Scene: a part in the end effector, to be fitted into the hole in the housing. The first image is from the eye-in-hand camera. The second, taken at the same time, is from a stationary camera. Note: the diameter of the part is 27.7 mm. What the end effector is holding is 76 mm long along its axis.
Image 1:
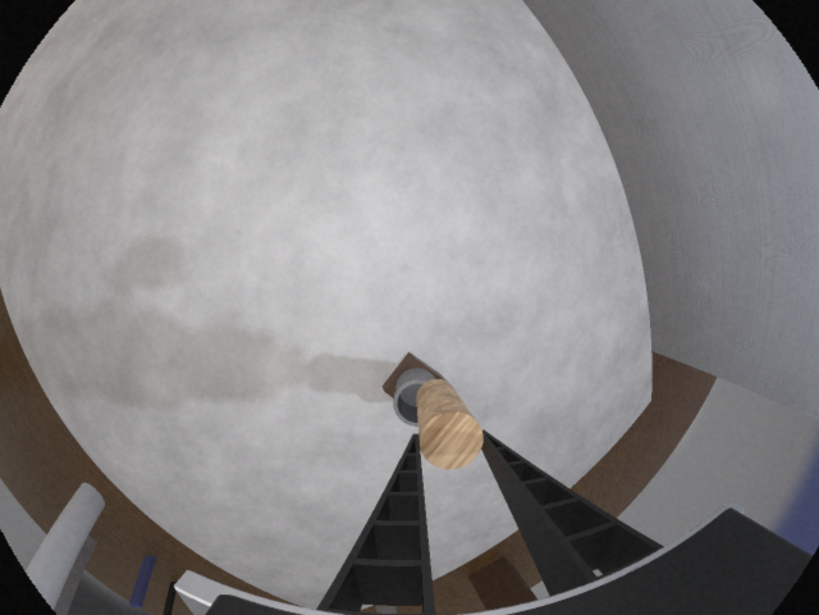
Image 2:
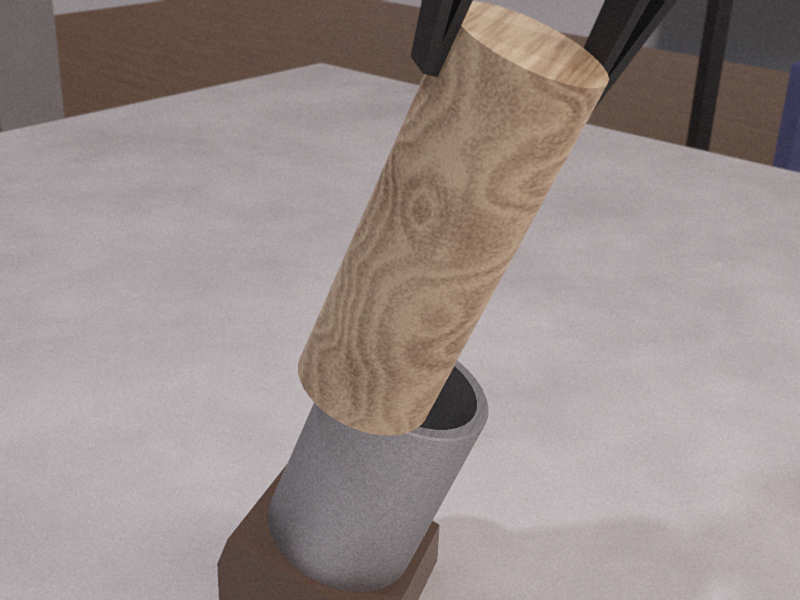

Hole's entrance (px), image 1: (418, 403)
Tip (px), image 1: (436, 398)
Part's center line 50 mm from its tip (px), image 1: (445, 422)
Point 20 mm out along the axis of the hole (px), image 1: (419, 413)
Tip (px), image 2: (364, 385)
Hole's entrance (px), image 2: (413, 381)
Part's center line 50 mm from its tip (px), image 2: (466, 176)
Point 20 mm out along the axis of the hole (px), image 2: (450, 305)
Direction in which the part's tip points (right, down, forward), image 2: [-0.38, 0.77, 0.51]
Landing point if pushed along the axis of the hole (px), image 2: (363, 387)
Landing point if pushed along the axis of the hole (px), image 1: (436, 398)
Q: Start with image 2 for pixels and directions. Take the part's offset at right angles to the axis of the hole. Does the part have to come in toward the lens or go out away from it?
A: out
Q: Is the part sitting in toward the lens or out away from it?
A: in
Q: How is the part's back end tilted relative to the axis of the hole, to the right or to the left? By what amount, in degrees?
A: Right, 1.1 degrees
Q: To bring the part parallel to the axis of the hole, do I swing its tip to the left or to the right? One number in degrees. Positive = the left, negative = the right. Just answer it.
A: -1.1
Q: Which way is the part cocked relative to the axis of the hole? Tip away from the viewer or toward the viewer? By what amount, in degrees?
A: Away, 1.3 degrees
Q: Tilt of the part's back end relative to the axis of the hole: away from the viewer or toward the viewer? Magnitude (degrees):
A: Toward, 1.3 degrees
